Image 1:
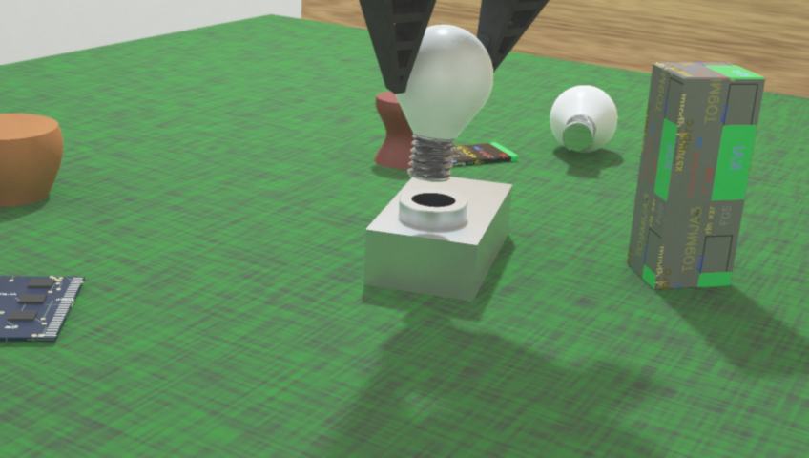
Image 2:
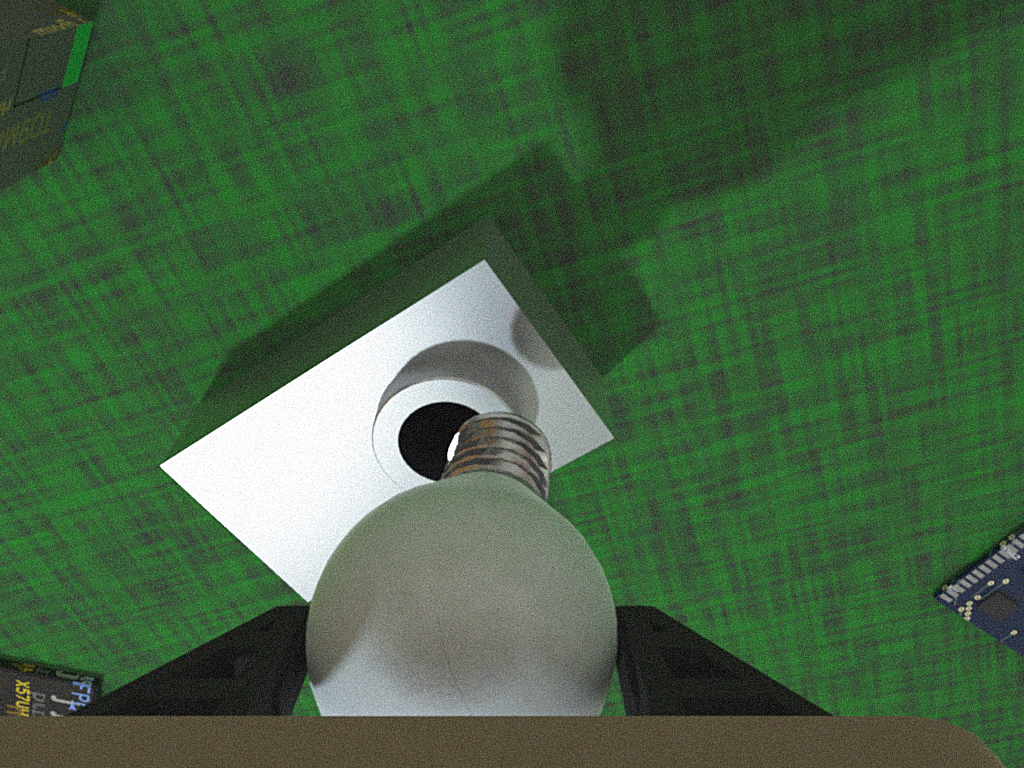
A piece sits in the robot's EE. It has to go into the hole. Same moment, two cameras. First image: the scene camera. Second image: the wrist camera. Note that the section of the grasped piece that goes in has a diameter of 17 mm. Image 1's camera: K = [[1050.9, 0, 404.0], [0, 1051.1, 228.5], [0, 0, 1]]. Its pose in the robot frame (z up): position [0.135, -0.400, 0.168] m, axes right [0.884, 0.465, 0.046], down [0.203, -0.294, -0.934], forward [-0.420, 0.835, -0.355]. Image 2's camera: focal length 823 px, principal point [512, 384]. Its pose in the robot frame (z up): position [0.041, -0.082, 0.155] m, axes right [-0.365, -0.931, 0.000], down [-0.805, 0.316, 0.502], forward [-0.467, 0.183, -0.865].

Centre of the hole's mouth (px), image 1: [433, 199]
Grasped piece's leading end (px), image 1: [428, 177]
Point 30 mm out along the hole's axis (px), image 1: [437, 127]
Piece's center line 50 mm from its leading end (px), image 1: [446, 47]
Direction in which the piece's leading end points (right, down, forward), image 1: [-0.13, 0.95, 0.28]
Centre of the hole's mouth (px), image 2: [446, 443]
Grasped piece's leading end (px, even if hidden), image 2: [502, 451]
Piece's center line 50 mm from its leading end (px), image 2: [447, 706]
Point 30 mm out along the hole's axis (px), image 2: [433, 554]
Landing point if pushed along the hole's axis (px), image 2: [502, 408]
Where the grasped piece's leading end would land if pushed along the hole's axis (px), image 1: [426, 209]

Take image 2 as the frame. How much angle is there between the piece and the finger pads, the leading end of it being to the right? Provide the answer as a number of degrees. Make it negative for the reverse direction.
6

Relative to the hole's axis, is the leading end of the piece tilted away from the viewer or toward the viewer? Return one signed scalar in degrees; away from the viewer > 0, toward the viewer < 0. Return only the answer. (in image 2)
-1

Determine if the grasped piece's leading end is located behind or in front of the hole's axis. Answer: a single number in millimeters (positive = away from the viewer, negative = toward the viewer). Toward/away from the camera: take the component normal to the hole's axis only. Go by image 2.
-8

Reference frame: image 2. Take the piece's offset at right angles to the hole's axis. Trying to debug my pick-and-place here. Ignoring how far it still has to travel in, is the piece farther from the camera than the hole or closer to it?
Closer

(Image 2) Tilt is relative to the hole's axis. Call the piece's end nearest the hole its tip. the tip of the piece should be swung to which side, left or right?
left

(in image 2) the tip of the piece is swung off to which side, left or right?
right

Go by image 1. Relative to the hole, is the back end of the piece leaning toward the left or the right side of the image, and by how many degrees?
Toward the right side, 4 degrees
